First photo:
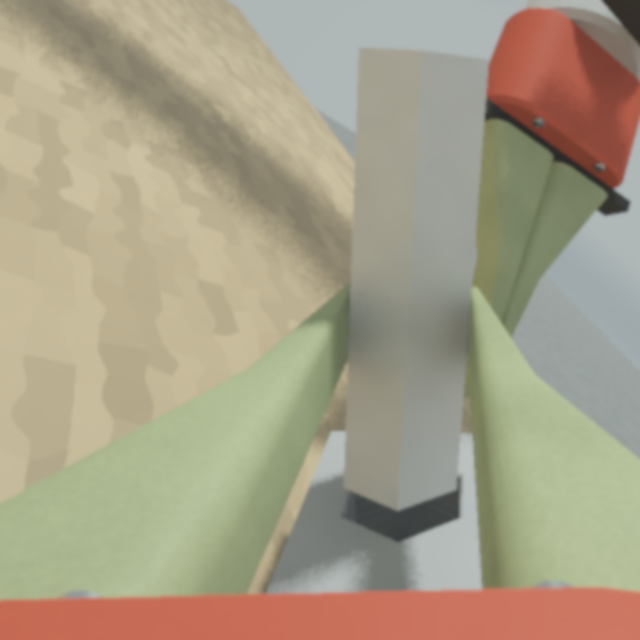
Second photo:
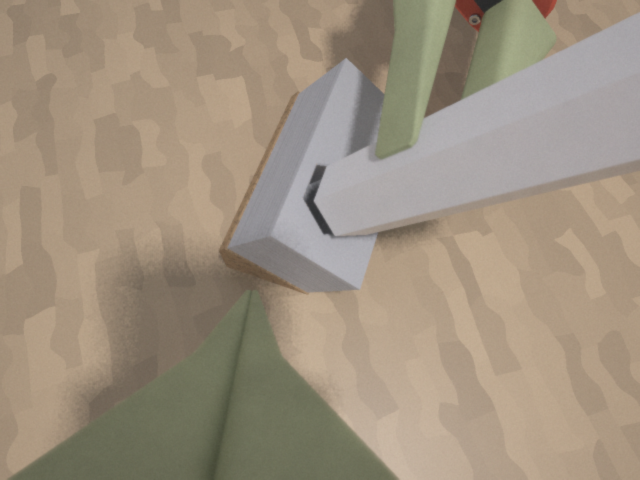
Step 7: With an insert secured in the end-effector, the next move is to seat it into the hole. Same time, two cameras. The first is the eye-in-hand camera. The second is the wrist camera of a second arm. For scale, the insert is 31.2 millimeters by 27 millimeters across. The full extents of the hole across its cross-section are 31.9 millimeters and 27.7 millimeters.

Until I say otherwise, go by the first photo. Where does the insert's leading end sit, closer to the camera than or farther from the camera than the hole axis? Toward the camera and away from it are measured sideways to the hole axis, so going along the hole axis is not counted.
Farther
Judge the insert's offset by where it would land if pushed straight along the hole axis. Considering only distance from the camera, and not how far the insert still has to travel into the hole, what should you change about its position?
Move it closer to the camera
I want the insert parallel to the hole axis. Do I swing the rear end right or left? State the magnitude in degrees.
Left, 1°
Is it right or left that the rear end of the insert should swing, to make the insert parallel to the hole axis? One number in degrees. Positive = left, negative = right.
1
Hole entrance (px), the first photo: (405, 494)
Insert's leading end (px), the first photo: (403, 468)
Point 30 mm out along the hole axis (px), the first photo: (408, 384)
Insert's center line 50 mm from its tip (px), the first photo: (413, 280)
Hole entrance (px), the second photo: (337, 199)
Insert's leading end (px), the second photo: (346, 201)
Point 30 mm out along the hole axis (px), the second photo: (390, 181)
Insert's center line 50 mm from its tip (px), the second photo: (451, 164)
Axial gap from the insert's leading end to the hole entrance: 6 mm
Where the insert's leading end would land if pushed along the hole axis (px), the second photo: (337, 204)
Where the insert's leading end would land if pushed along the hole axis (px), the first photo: (402, 490)
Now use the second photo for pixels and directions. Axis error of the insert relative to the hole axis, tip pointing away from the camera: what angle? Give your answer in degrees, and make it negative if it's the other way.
1
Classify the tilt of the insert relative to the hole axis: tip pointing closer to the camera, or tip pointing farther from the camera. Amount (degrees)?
Farther, 1°
